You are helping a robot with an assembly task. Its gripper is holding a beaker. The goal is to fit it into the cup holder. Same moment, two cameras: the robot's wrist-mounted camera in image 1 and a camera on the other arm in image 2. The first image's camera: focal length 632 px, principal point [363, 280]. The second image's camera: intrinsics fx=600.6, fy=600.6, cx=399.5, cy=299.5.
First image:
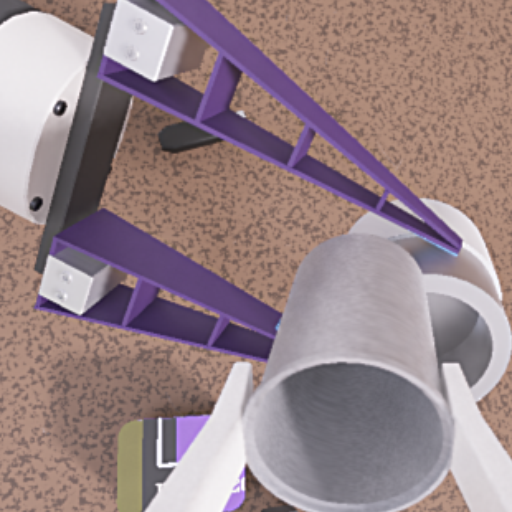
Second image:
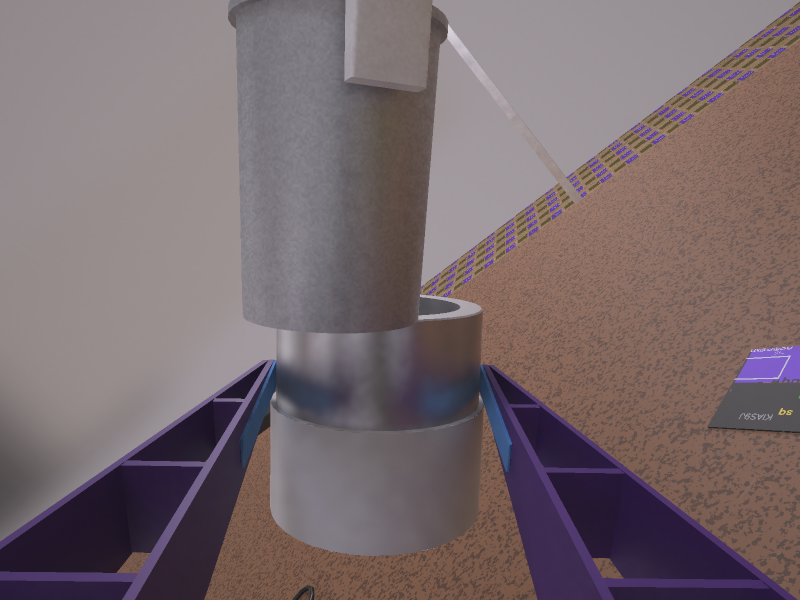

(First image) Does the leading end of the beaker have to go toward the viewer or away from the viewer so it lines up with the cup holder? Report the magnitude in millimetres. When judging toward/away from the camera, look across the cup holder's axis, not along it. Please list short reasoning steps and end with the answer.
The first image: tip at [359, 292], cup holder at [423, 351]
The second image: tip at [331, 315], cup holder at [380, 303]
Let g be the gap along the axis, d the offset away from the first image's camera, and s the offset to the right in the first image
s ≈ -18.8 mm
In the first image it looks -20.0 mm out along the axis: 0.59 g + 0.8 d + 0.06 s = -20.0
In the second image it looks -3.0 mm out along the axis: 0.99 g + 0.07 d + 0.11 s = -3.0
Solving: g = 0.8 mm, d = -24.2 mm
=> 24.2 mm away
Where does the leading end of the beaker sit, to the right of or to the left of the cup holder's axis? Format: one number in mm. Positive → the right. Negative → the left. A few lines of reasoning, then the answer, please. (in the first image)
Tip at [359, 292], cup holder at [423, 351]
Gap along the axis ≈ 0.8 mm
Pushed straight in, it lands at [359, 291]
Its miss has a component of 60.2 px to the left
Scale that way ≈ 3.2 px/mm
Offset = 60.2 / 3.2 = 18.8 mm
=> -18.8
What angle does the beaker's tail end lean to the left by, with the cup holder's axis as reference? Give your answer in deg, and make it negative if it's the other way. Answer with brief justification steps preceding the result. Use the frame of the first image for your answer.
Tip at [359, 292]
50 mm back along its center line: [350, 401]
If it were straight, that would be at [357, 401]
The difference has a component of 6.5 px to the left
At about 4.26 px/mm, that's 6.5 / 4.26 = 1.5 mm
Its tail end leans asin(1.5 / 50) = 2° that way, so its tip points to the right
=> 2
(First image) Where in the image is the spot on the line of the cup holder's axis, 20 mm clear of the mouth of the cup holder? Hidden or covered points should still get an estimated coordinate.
[429, 391]
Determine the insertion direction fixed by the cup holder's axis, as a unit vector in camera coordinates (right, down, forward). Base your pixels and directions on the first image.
[0.00, -0.49, 0.87]
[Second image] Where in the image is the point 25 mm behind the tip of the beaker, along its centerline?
[335, 205]
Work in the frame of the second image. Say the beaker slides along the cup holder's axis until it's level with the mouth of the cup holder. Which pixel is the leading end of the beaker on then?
[331, 318]
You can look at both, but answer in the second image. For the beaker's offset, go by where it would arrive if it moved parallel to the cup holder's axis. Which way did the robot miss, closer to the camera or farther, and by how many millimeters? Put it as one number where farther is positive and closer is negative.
-28.0 mm
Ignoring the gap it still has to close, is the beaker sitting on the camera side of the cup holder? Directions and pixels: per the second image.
Yes
